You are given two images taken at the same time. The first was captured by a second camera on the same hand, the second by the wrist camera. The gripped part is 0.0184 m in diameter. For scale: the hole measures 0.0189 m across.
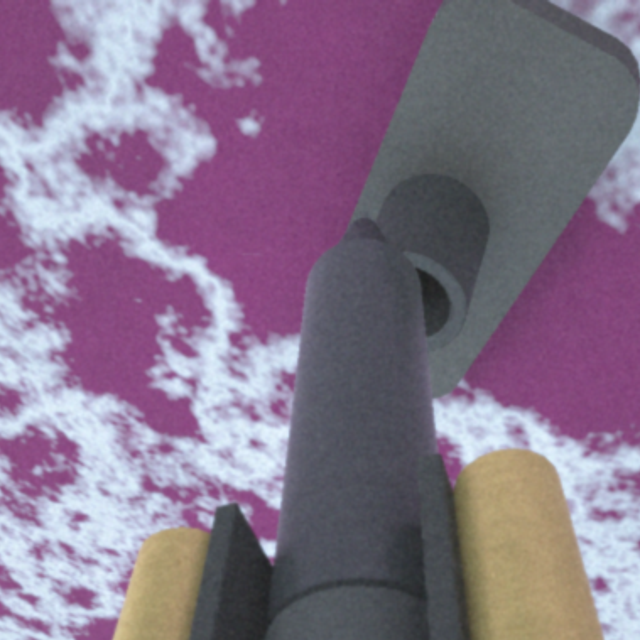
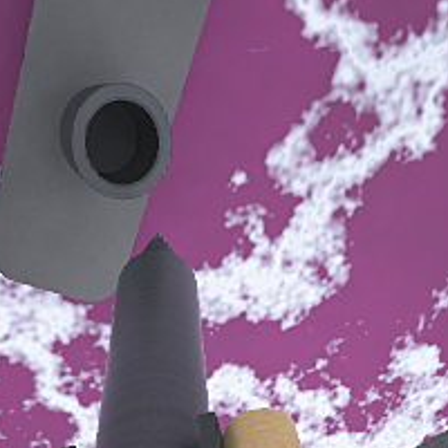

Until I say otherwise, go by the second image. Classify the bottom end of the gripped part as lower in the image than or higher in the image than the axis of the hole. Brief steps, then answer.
Leading end at [158, 236], hole at [123, 144]
Gap along the axis ≈ 3.1 mm
Pushed straight in, it lands at [155, 234]
Its miss has a component of 90.8 px down in the image
Scale that way ≈ 4.15 px/mm
Offset = 90.8 / 4.15 = 21.9 mm
Answer: lower
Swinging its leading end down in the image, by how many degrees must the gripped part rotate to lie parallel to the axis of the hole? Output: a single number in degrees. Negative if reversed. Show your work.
Leading end at [158, 236]
50 mm back along its center line: [156, 332]
If it were straight, that would be at [219, 290]
The difference has a component of 40.8 px down in the image
At about 4.87 px/mm, that's 40.8 / 4.87 = 8.4 mm
Its rear end leans asin(8.4 / 50) = 10° that way, so its leading end points up in the image
Answer: 10
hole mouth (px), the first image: [405, 306]
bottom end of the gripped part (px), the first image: [363, 215]
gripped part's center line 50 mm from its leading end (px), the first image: [362, 357]
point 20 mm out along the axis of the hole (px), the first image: [382, 369]
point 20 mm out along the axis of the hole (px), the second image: [140, 150]
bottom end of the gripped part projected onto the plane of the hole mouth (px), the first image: [367, 206]
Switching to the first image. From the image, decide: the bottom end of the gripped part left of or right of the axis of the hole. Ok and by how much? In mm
left, 14.4 mm
